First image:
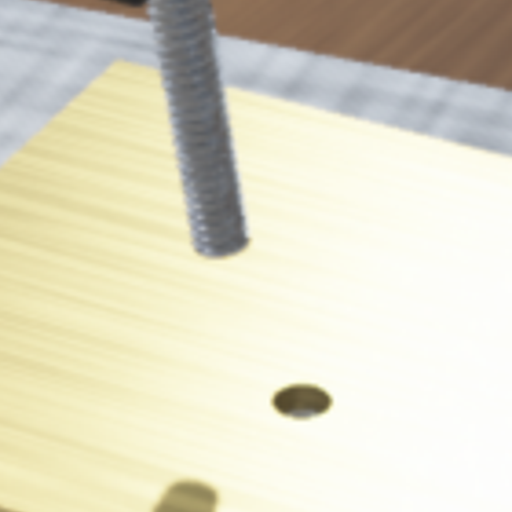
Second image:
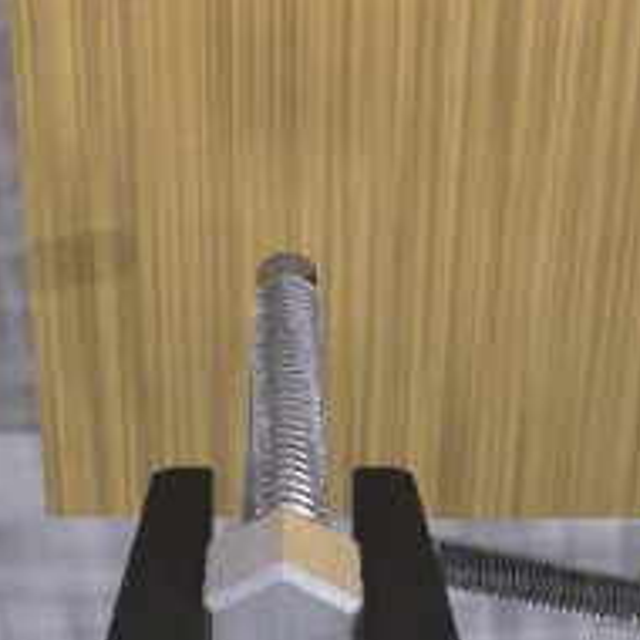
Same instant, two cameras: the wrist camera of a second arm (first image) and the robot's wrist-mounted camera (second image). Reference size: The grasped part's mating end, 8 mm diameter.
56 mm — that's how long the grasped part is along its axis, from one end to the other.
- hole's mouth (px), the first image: (302, 401)
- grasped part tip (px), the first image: (222, 245)
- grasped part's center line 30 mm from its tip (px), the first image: (184, 31)
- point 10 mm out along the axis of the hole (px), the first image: (301, 339)
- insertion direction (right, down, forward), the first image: [-0.03, 0.76, 0.65]
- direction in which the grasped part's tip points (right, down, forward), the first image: [0.09, 0.78, 0.62]
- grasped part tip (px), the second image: (287, 302)
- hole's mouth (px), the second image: (287, 277)
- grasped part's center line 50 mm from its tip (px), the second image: (283, 595)
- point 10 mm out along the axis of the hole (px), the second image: (287, 321)
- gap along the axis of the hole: 21.3 mm
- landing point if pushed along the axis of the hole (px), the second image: (287, 208)
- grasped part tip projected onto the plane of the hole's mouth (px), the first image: (227, 380)

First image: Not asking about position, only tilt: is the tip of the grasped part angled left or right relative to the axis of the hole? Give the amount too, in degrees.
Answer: right, 7 degrees

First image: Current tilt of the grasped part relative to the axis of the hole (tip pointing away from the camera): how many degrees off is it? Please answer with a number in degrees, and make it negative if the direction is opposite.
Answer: -3

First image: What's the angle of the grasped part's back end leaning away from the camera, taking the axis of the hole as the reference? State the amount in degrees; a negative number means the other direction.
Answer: +3

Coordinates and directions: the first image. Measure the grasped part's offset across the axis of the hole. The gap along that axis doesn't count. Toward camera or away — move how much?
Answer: 5.1 mm toward the camera.

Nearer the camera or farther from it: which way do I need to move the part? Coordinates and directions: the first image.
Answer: Nearer the camera.
